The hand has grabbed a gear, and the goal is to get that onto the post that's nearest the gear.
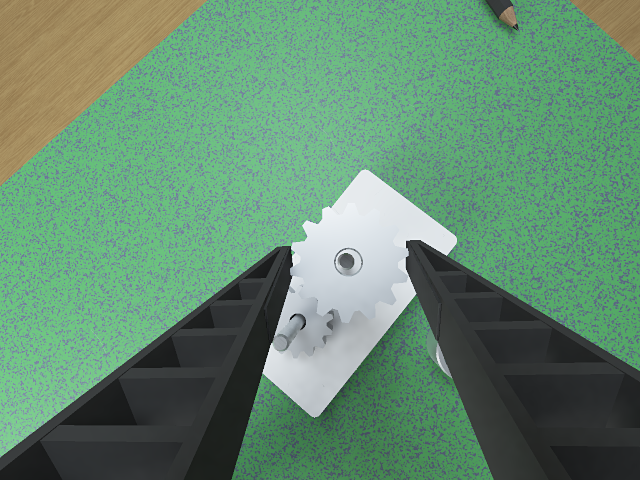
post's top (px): [345, 261]
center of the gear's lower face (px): [348, 262]
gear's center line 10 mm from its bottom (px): [348, 262]
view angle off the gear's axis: 0.2°
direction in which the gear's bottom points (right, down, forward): [0.09, 0.07, 0.99]
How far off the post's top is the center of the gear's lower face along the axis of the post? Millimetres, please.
Can't tell exactly when looking along the axis: roughly 3 to 16 mm. A side view would settle it.
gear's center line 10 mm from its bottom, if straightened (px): [348, 262]
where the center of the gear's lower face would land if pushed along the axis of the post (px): [348, 262]
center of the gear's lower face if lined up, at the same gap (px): [346, 261]
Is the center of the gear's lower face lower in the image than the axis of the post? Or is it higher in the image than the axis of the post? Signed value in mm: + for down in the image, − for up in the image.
0
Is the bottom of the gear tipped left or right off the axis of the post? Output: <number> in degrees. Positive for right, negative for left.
0.7
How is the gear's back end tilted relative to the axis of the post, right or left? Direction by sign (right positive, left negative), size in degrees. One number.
-0.7
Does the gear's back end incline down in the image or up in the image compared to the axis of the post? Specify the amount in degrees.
down, 0.1°
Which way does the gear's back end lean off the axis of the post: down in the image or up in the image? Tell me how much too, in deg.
down, 0.1°
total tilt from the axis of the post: 0.7°
